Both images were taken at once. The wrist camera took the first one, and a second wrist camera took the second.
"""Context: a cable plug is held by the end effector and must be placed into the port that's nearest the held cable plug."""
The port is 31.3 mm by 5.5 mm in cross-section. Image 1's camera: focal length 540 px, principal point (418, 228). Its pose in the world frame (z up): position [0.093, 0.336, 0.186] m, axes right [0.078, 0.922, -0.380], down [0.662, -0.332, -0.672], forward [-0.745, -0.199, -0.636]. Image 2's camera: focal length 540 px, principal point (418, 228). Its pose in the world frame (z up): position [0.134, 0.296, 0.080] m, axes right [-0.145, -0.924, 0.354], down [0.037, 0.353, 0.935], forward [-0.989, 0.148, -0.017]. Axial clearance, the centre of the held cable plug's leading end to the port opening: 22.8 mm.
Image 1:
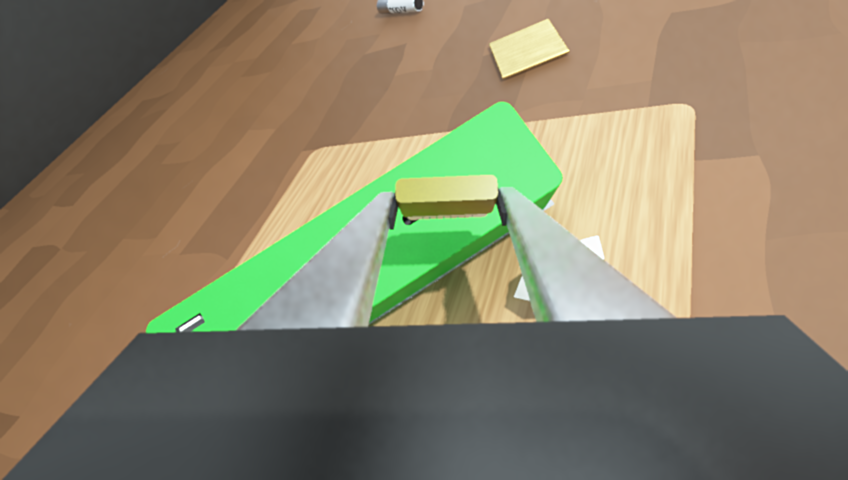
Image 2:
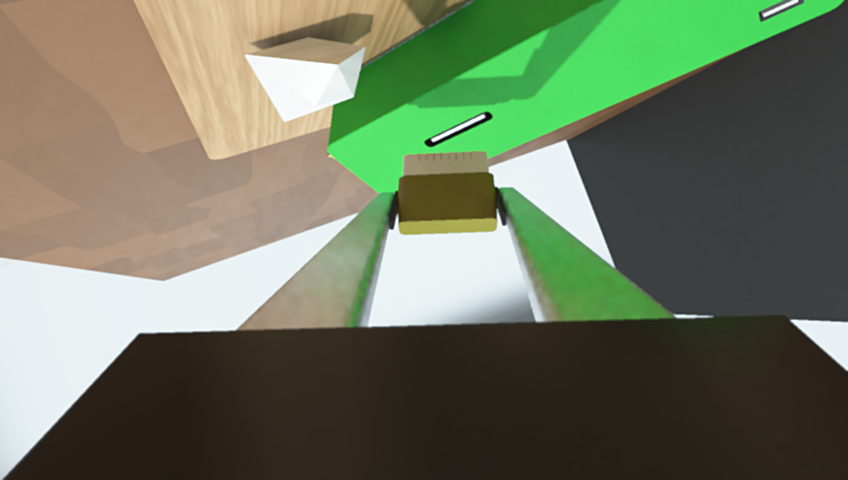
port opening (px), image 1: (434, 202)
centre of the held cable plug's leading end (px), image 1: (447, 212)
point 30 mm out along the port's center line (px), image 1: (431, 181)
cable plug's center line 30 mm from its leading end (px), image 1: (446, 189)
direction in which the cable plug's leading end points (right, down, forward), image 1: [0.06, 0.22, 0.97]
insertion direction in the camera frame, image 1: [0.06, 0.22, 0.97]
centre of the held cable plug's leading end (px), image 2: (445, 156)
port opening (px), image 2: (457, 130)
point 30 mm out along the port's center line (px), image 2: (460, 188)
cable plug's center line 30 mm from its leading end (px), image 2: (447, 224)
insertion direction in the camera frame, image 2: [0.00, -0.83, 0.55]
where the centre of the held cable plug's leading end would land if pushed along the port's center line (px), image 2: (443, 112)
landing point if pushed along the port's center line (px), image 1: (447, 225)
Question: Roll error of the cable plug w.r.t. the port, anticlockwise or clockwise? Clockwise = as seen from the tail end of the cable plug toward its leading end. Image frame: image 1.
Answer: clockwise
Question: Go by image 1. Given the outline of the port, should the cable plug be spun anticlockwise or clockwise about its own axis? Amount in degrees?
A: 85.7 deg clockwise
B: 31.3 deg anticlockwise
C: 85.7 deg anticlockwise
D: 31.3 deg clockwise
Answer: B
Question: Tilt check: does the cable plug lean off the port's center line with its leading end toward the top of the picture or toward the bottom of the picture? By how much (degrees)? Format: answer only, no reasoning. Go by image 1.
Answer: 0.0 deg
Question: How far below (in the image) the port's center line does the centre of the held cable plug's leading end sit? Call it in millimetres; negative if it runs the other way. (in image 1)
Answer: 10.1
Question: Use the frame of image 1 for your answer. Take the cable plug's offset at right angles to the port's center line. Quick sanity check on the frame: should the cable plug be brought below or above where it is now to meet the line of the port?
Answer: Above
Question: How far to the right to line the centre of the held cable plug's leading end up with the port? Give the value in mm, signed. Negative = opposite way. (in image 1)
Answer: -5.7
